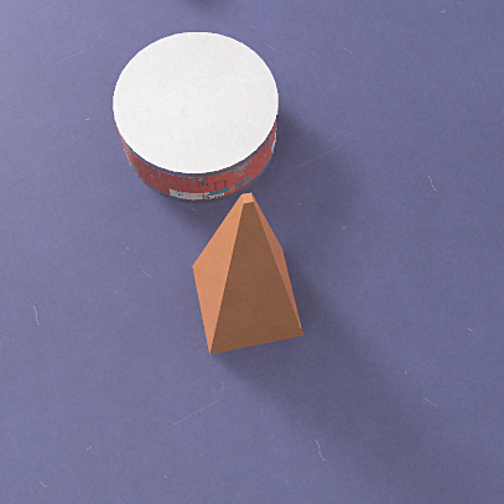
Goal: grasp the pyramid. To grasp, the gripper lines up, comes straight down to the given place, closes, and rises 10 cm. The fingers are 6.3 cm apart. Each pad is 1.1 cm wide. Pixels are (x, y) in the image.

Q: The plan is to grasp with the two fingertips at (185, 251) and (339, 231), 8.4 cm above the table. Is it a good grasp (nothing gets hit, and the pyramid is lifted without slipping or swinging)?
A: Yes
